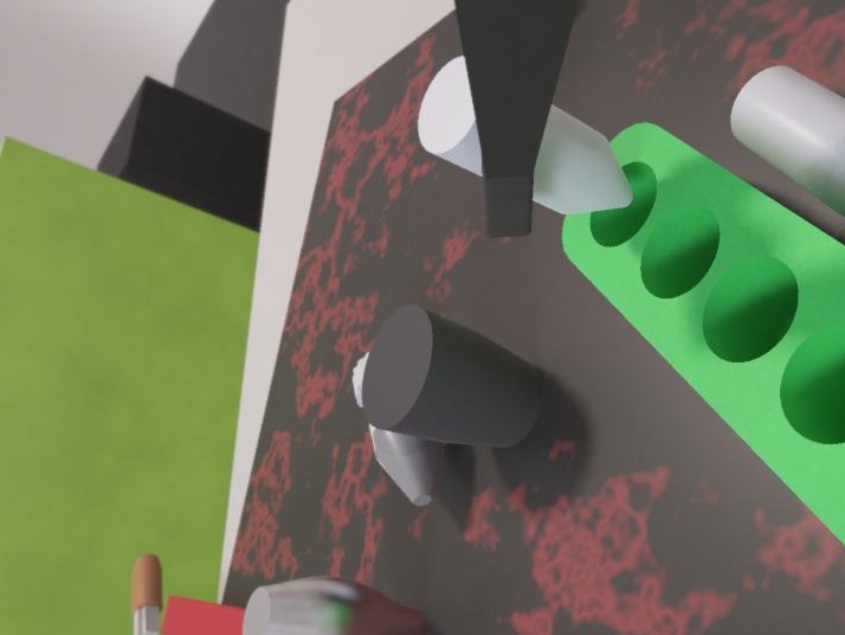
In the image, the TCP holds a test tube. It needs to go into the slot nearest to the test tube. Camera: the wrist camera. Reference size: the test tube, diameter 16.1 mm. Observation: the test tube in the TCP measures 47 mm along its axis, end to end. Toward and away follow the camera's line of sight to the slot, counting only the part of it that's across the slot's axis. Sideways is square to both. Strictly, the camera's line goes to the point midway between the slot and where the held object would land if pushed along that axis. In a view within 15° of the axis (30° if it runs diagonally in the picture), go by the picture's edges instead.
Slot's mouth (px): [622, 204]
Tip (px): [625, 197]
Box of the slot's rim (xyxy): [589, 161, 656, 247]
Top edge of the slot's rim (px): [645, 163]
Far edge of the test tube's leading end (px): [618, 194]
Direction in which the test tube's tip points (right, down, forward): [0.73, 0.17, 0.66]
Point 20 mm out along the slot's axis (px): [548, 163]

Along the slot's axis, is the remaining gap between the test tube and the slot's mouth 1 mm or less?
Yes
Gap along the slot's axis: 0 mm

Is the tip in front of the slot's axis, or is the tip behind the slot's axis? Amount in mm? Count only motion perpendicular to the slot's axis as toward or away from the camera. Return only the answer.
0 mm

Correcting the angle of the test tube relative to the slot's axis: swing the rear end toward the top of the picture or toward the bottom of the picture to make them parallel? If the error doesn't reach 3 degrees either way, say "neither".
neither

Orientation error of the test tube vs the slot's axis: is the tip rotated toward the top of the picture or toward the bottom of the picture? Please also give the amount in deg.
1 degree up

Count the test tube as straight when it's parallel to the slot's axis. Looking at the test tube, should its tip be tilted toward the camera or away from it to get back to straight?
toward

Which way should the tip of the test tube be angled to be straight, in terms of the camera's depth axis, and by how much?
Toward the camera, 8°
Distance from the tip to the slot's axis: 1 mm
